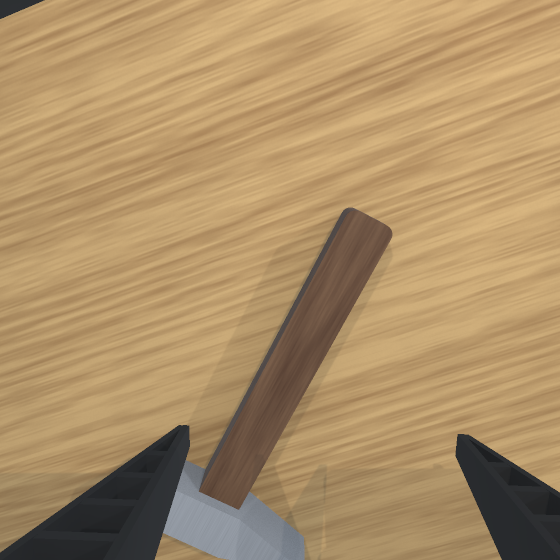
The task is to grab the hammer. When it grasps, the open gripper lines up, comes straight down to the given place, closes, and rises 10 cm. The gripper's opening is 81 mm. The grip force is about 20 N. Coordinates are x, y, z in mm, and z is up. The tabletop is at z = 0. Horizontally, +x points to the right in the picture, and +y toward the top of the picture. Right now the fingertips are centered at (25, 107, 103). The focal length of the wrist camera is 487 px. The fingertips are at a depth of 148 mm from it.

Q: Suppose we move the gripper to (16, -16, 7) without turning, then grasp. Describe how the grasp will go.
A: It slips out as the fingers close.

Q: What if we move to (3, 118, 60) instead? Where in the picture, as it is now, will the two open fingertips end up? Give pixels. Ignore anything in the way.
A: (155, 351) and (364, 357)

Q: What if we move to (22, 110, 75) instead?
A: (195, 386) and (421, 393)
